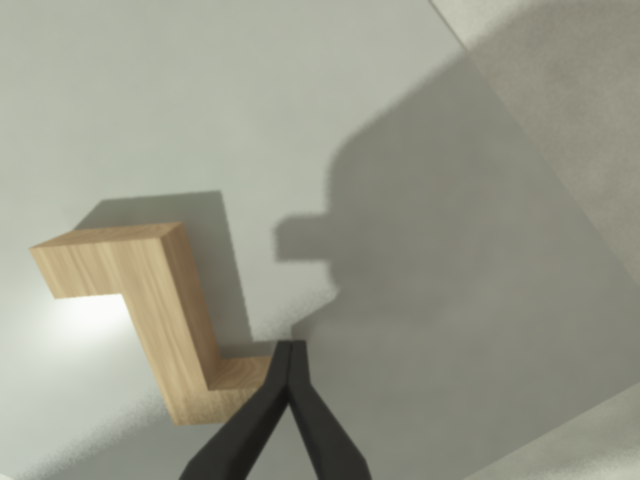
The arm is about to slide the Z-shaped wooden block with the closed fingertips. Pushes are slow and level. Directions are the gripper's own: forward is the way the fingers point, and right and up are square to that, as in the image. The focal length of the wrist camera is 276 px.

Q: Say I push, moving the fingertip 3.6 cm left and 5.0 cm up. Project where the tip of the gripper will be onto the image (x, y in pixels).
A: (163, 223)

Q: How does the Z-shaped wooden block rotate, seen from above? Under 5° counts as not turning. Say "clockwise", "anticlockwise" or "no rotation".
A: anticlockwise
